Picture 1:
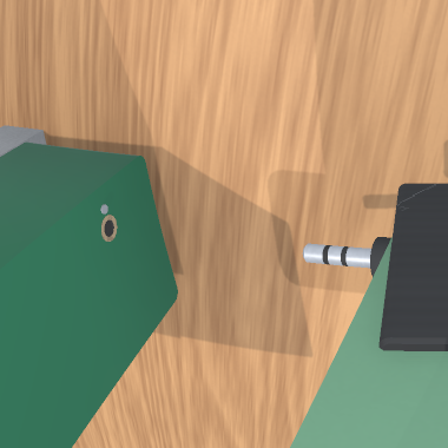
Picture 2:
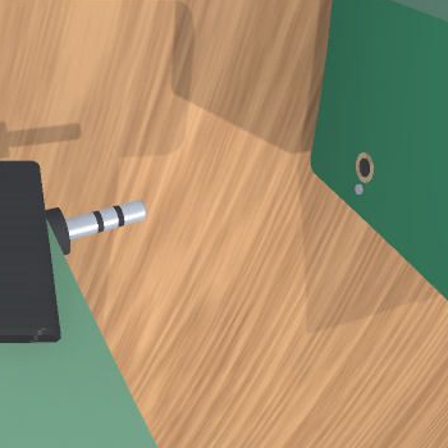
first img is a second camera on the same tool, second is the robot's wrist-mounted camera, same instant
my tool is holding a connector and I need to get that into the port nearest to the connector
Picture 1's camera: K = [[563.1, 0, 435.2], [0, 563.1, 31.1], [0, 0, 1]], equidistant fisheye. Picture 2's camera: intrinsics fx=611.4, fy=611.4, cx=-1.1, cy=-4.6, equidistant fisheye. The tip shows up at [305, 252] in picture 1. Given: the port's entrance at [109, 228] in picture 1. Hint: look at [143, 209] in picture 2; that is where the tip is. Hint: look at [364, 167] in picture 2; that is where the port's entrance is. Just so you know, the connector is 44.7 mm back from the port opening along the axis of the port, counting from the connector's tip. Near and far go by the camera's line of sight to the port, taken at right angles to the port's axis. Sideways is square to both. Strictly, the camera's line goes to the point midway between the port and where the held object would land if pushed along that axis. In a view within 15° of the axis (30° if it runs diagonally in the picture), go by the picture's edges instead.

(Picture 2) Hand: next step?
Swing the connector's back end 9 degrees toward the top of the picture and 5 degrees away from the viewer, pivoting on its tip. Move the connector 1.2 mm toward the top of the picture. Then push it straight in.

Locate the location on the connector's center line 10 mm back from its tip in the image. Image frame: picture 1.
[356, 257]

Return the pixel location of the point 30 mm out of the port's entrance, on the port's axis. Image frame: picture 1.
[234, 247]

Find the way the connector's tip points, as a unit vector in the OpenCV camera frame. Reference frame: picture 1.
[-0.97, 0.06, 0.24]

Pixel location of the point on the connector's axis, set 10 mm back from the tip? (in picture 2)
[86, 224]

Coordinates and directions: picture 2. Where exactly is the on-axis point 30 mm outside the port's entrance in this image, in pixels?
[224, 191]

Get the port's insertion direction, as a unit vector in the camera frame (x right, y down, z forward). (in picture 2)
[1.00, -0.04, 0.06]

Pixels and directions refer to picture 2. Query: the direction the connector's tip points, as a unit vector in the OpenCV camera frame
[0.97, -0.16, 0.19]

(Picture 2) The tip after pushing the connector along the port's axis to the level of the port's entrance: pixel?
[365, 173]

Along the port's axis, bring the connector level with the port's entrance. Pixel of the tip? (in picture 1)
[106, 226]
